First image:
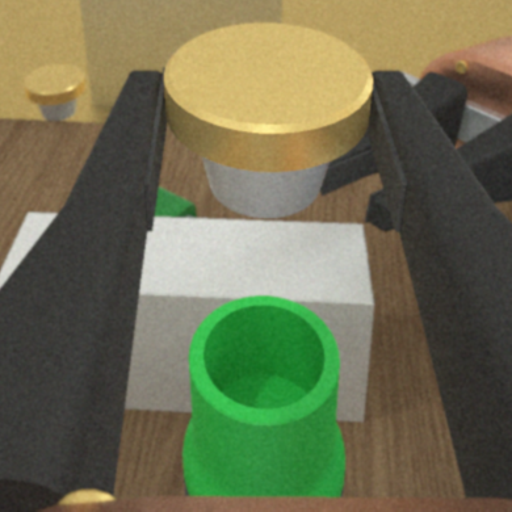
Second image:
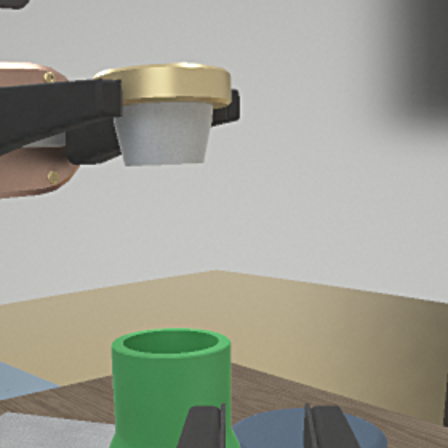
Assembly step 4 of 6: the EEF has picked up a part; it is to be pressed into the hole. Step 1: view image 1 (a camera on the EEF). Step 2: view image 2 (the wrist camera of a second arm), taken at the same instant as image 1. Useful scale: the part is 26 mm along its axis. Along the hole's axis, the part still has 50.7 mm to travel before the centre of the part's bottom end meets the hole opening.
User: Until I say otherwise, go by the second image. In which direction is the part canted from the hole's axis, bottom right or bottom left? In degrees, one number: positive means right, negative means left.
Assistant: 1
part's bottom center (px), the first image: [264, 179]
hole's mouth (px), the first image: [263, 353]
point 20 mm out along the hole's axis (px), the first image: [263, 289]
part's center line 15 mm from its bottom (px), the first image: [266, 117]
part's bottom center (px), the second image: [164, 164]
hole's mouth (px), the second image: [170, 341]
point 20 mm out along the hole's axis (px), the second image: [169, 272]
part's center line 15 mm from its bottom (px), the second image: [162, 111]
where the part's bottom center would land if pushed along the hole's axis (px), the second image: [168, 340]
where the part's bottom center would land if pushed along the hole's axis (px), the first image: [264, 357]
